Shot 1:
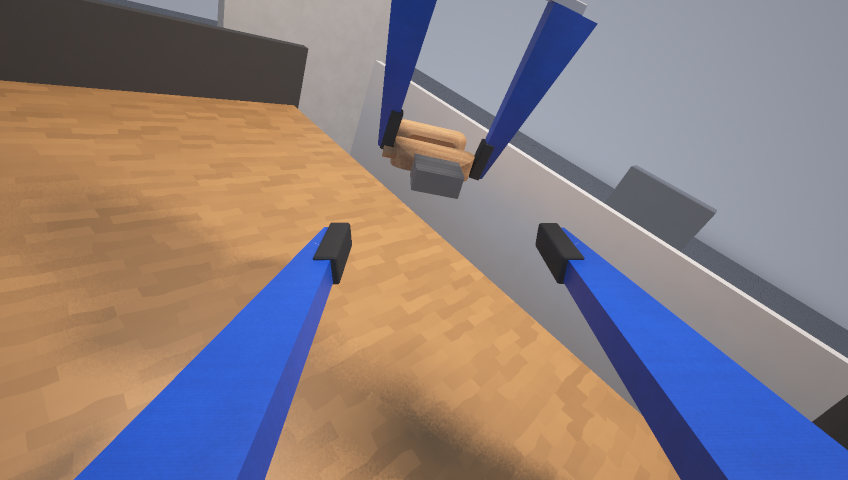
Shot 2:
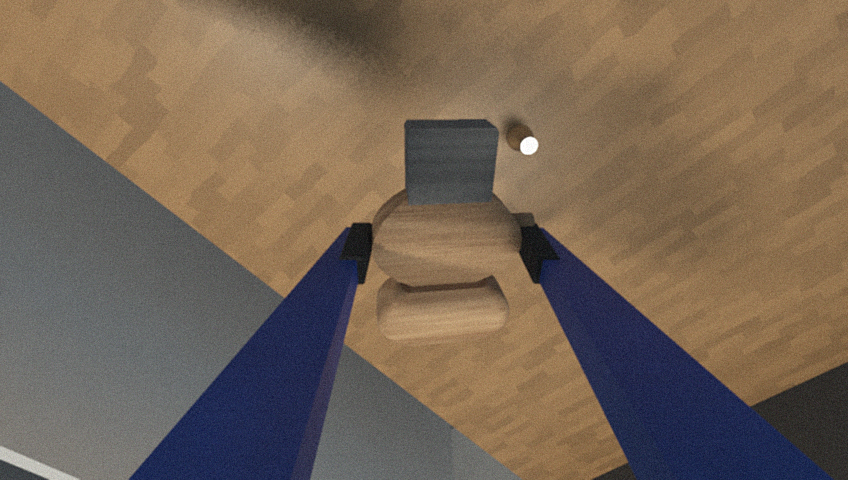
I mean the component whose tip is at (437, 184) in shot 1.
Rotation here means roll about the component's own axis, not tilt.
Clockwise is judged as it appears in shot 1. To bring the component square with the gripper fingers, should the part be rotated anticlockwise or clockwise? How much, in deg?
7° clockwise
